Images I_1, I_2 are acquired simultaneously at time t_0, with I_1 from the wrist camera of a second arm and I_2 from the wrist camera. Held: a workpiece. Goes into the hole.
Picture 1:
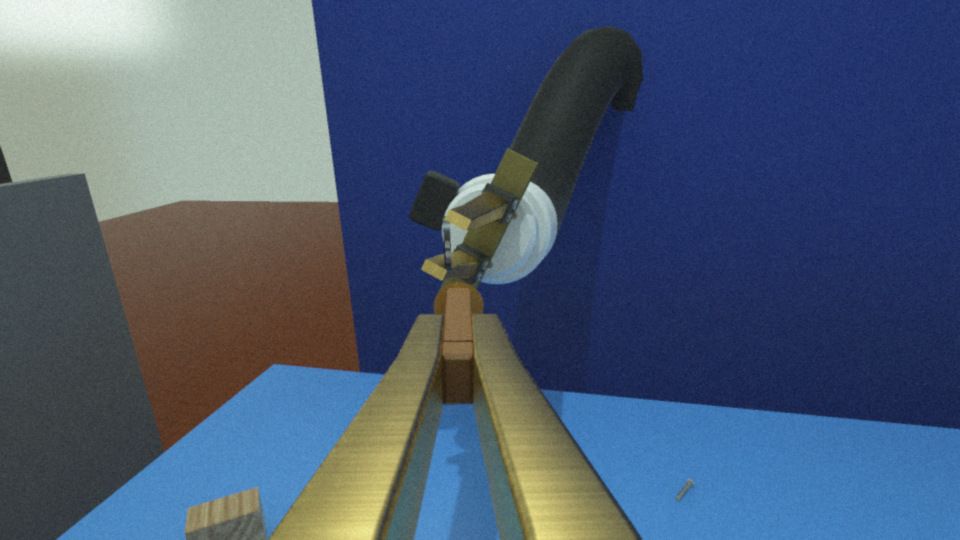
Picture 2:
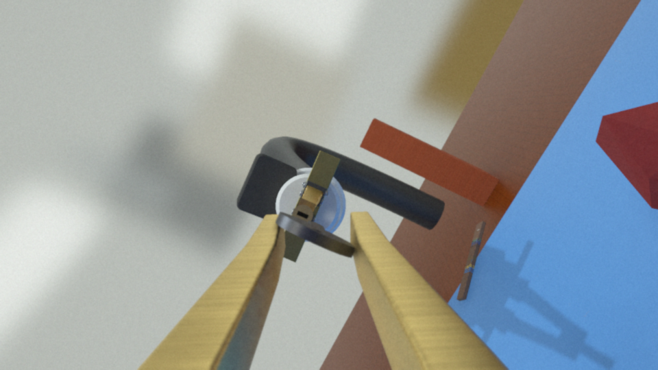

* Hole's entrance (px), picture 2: [302, 214]
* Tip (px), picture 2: [314, 224]
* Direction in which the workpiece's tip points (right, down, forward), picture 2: [-0.05, 0.05, 1.00]
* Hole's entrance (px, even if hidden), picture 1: [458, 306]
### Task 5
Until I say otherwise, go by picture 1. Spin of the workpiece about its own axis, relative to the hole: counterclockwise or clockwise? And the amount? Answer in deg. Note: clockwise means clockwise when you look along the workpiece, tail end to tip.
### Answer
Clockwise, 1 degree
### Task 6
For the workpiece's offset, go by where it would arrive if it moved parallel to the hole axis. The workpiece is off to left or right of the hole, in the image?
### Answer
Left
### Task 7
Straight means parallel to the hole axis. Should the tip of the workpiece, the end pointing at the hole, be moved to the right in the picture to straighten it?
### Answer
No
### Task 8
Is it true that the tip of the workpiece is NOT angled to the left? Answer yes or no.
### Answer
yes
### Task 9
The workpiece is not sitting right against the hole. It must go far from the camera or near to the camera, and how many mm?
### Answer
Near to the camera, by 7.2 mm.
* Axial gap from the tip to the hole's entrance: 69.0 mm
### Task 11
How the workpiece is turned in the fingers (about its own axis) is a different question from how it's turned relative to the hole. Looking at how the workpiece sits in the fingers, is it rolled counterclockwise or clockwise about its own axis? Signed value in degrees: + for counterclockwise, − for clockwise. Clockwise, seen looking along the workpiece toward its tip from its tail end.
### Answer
-27
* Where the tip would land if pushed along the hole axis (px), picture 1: [442, 333]
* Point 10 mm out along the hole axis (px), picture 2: [301, 216]
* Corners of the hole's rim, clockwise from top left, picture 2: [298, 210], [308, 215], [307, 219], [296, 214]
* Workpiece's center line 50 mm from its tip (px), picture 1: [446, 238]
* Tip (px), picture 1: [448, 264]
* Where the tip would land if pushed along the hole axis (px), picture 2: [316, 213]
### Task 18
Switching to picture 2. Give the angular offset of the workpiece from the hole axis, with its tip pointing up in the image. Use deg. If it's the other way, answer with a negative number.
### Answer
-2
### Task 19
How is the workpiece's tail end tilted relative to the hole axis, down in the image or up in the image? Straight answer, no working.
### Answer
Up
